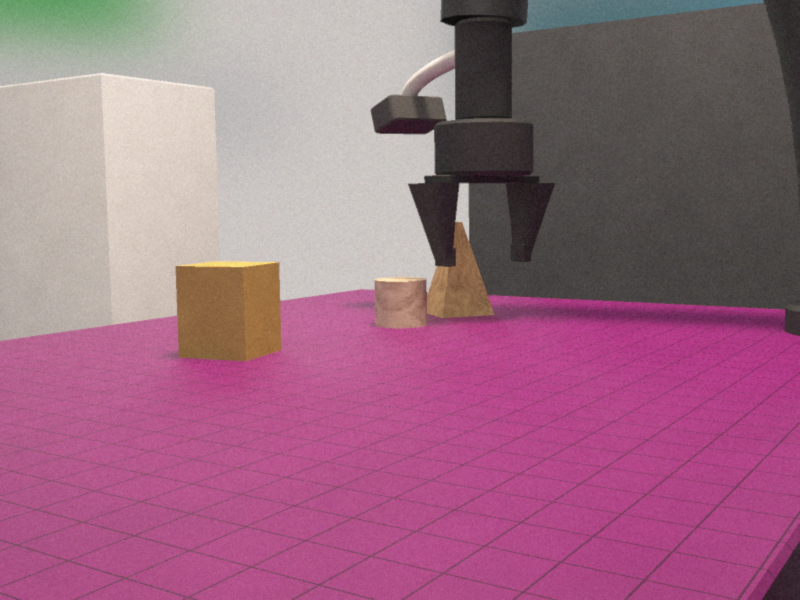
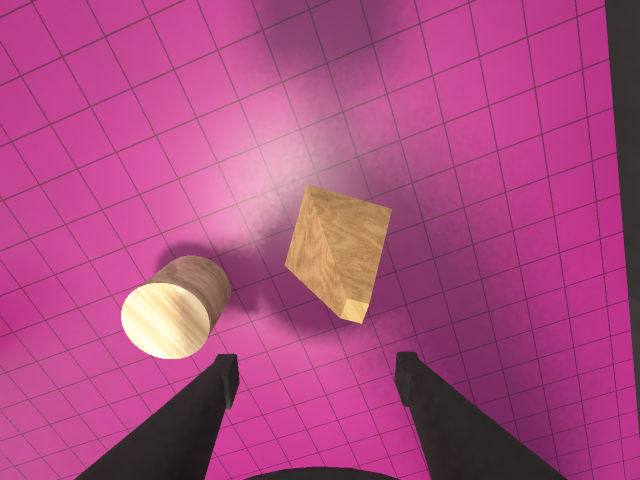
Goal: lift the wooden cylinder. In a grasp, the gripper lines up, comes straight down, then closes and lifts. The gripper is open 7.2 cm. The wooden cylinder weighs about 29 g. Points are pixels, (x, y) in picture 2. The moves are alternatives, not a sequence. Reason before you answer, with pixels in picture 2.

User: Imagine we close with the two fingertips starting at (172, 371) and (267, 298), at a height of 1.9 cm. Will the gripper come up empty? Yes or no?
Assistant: Way in: clear.
The fingers overlap it by 1.7 cm from their tips.
They meet a corner or a slope.
That's too steep for friction to hold.
Answer: Yes

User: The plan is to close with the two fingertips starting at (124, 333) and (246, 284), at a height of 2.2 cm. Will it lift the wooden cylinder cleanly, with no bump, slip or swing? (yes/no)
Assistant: Way in: clear.
The fingers overlap it by 1.5 cm from their tips.
Width at the pads: 4.0 cm
Once gripped, the pads press on it head-on.
Weight: about 29 g
Center of mass: (182, 303), 0.2 cm horizontally from the middle of where it's gripped
The pads can hold that.
Answer: yes

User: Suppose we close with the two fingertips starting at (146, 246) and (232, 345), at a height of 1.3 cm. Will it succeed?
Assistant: Way in: clear.
The fingers overlap it by 2.4 cm from their tips.
Width at the pads: 4.0 cm
Once gripped, the pads press on it head-on.
Weight: about 29 g
Center of mass: (182, 303), 0.2 cm horizontally from the middle of where it's gripped
The pads can hold that.
Answer: Yes.

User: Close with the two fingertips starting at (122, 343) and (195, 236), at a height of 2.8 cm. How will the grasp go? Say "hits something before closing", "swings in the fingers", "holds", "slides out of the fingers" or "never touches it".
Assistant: Way in: clear.
The fingers overlap it by 0.8 cm from their tips.
Width at the pads: 3.9 cm
Once gripped, the pads press on it about 15° from head-on.
Weight: about 29 g
Center of mass: (182, 303), 1.2 cm horizontally from the middle of where it's gripped
The pads can hold that.
Answer: holds

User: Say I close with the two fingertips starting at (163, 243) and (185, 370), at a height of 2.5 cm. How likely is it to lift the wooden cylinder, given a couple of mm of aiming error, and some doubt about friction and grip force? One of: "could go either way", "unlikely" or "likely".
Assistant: Way in: clear.
The fingers overlap it by 1.1 cm from their tips.
Width at the pads: 4.0 cm
Once gripped, the pads press on it head-on.
Weight: about 29 g
Center of mass: (182, 303), 0.1 cm horizontally from the middle of where it's gripped
The pads can hold that.
Answer: likely

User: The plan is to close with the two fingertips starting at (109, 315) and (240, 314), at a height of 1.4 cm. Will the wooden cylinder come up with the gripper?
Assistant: Way in: clear.
The fingers overlap it by 2.2 cm from their tips.
Width at the pads: 4.0 cm
Once gripped, the pads press on it about 10° from head-on.
Weight: about 29 g
Center of mass: (182, 303), 0.9 cm horizontally from the middle of where it's gripped
The pads can hold that.
Answer: Yes
